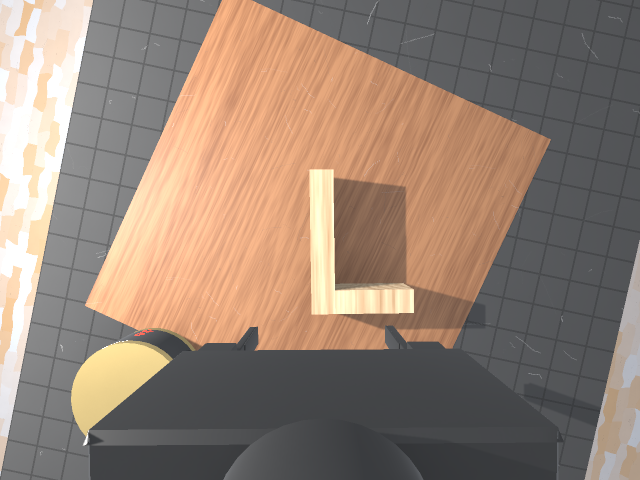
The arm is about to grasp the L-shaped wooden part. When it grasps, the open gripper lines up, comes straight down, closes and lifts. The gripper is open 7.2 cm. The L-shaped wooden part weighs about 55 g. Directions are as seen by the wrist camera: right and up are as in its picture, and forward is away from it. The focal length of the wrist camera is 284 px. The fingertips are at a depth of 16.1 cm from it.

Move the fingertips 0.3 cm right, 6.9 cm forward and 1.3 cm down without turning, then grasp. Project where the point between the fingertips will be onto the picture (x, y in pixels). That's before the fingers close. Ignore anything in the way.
(325, 322)

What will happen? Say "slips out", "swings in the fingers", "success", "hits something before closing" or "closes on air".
closes on air

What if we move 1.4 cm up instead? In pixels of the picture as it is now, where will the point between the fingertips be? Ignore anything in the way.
(321, 309)

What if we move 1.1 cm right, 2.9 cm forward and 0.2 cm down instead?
(337, 322)

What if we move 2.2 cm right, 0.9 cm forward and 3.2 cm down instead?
(358, 383)

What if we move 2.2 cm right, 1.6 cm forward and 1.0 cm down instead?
(356, 341)
